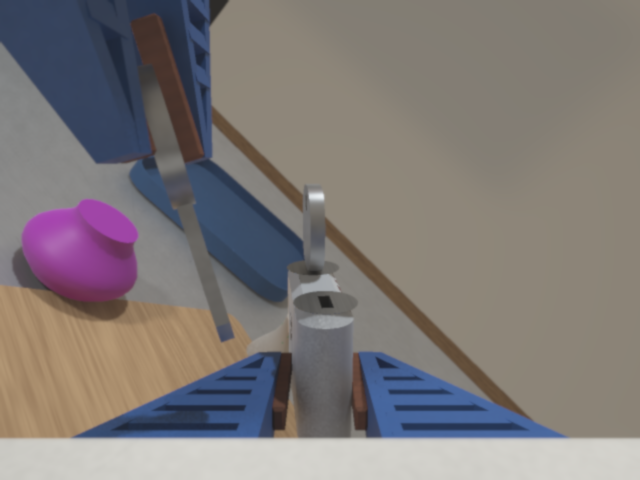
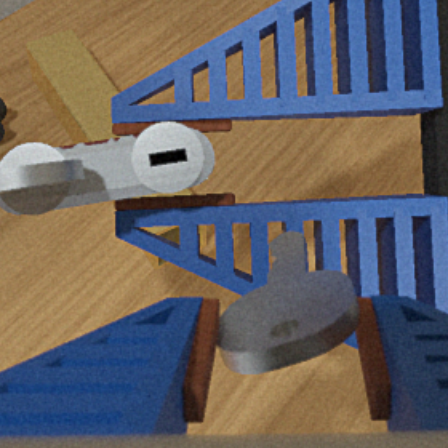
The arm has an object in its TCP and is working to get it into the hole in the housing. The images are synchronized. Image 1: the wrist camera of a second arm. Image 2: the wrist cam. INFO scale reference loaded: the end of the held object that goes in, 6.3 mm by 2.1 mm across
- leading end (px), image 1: (227, 338)
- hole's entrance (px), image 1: (325, 301)
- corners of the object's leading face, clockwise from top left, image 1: (220, 339), (233, 334), (235, 337), (220, 342)
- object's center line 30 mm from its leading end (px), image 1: (163, 141)
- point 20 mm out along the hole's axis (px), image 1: (326, 197)
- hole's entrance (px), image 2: (168, 157)
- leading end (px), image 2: (287, 237)
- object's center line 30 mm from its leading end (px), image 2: (287, 318)
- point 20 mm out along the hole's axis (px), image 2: (159, 154)
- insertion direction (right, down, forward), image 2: [-0.11, 0.06, 0.99]
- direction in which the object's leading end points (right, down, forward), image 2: [-0.02, -0.22, 0.97]
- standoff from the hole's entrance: 1.7 mm
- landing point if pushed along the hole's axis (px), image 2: (286, 237)
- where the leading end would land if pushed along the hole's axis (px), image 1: (228, 349)
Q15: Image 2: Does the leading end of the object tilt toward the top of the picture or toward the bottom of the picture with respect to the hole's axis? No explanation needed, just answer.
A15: up
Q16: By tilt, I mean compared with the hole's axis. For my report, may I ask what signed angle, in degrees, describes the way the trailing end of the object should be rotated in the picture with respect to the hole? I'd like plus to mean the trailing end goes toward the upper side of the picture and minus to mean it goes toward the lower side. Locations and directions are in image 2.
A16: +16°
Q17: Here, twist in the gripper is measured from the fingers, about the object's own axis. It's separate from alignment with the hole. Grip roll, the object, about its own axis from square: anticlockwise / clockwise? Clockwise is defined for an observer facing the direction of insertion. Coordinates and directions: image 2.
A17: anticlockwise
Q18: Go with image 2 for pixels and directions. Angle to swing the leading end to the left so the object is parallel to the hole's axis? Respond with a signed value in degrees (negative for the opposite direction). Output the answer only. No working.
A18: +5
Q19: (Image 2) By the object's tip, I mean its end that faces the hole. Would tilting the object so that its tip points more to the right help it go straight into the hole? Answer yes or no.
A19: no
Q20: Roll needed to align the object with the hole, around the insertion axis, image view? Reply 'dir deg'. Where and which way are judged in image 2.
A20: cw 10
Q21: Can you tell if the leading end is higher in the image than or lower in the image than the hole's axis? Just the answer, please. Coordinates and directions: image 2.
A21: lower
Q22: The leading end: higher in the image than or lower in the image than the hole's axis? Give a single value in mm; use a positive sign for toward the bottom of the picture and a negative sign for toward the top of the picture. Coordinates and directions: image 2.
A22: +13.9
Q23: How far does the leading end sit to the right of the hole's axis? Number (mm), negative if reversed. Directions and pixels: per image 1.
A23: -16.4
